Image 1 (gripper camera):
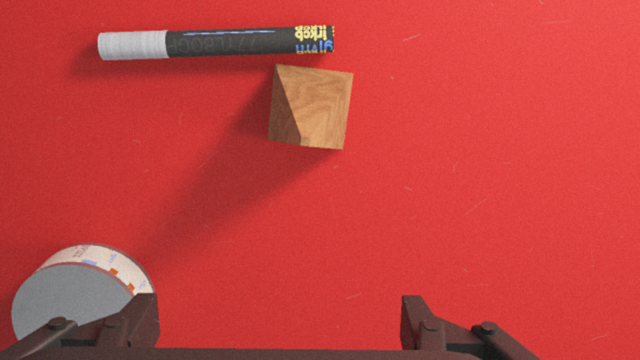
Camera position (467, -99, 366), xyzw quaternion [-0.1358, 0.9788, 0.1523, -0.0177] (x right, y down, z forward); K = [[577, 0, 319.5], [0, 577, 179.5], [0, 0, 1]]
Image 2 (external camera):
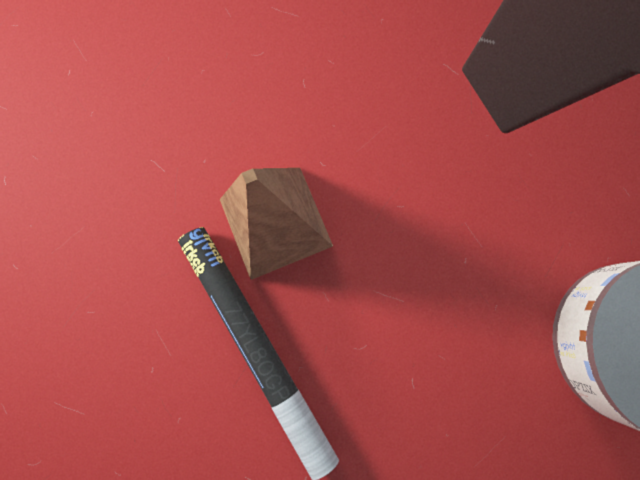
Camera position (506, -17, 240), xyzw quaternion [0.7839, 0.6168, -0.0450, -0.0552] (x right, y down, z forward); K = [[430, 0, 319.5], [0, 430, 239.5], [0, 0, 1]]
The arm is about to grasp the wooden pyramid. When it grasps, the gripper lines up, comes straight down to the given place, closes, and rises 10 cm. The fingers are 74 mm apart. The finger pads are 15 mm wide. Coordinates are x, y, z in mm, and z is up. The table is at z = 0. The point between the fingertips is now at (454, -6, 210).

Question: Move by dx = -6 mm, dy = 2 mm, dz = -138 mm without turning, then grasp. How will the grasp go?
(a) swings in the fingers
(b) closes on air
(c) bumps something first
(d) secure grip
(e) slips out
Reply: b

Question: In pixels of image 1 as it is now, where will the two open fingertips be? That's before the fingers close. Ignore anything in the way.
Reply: (240, 185) and (378, 186)
